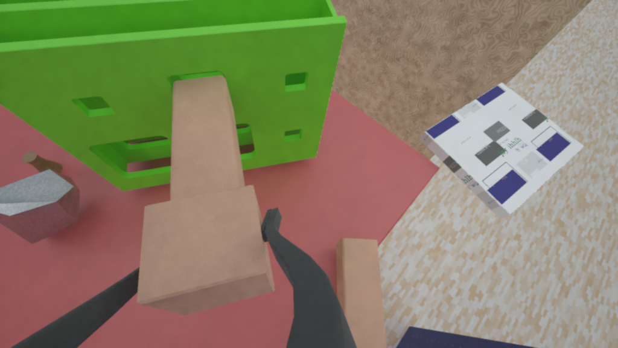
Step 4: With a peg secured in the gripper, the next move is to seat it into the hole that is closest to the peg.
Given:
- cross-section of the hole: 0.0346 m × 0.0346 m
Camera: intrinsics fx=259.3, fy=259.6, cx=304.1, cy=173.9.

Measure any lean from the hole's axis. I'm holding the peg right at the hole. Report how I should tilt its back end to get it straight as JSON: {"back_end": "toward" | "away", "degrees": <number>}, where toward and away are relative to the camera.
{"back_end": "away", "degrees": 6}
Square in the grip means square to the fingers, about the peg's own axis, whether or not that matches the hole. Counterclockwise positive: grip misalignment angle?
-16°
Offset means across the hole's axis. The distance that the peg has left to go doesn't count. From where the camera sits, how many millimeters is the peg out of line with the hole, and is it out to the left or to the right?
2.2 mm, to the right
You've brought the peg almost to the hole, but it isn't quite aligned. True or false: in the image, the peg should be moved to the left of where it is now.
True
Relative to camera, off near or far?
Far
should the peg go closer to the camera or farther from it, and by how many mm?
closer to the camera, 2.3 mm
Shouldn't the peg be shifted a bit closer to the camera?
Yes
